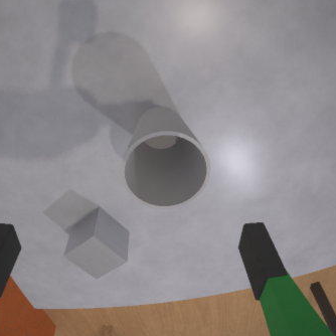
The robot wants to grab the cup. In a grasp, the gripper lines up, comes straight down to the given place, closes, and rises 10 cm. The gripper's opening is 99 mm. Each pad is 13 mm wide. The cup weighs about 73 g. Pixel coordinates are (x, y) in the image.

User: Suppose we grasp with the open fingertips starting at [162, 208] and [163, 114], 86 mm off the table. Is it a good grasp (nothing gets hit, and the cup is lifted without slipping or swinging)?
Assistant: Yes
